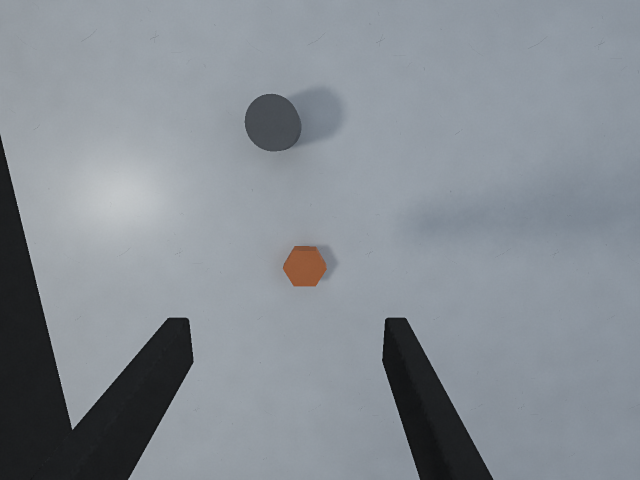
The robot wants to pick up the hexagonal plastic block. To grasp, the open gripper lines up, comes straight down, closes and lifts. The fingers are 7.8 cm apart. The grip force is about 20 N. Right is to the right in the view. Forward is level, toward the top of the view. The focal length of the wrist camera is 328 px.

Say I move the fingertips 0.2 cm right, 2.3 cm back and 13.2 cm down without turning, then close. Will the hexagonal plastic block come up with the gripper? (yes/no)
yes

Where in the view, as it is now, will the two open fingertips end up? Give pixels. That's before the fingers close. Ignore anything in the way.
(255, 273) and (351, 273)

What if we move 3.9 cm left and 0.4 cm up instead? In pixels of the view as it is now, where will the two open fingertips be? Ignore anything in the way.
(87, 348) and (287, 347)

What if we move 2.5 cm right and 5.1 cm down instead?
(269, 288) and (408, 288)
